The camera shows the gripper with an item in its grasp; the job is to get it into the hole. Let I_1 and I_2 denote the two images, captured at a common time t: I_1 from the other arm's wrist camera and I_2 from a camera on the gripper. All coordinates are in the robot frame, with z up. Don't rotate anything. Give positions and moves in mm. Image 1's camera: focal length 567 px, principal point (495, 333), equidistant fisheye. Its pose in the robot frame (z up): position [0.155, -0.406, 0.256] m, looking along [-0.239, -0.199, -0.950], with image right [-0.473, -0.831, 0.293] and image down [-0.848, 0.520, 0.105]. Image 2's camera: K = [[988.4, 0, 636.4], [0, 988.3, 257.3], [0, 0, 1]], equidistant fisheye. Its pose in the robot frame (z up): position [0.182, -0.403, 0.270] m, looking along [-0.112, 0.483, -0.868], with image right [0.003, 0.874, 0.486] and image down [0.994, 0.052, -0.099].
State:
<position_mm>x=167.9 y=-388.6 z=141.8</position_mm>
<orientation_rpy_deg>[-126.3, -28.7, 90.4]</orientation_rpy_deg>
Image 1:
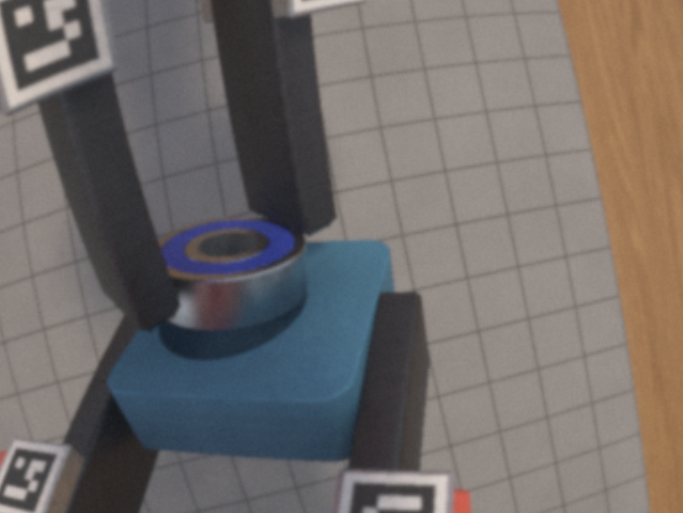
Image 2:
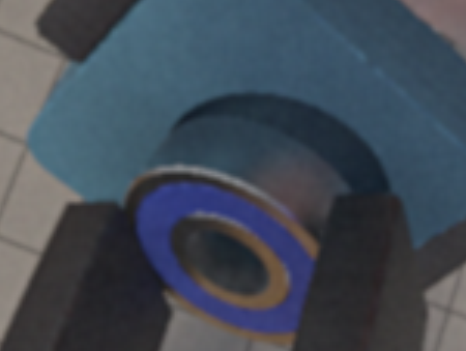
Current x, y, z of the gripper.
x=167.9 y=-388.6 z=141.8
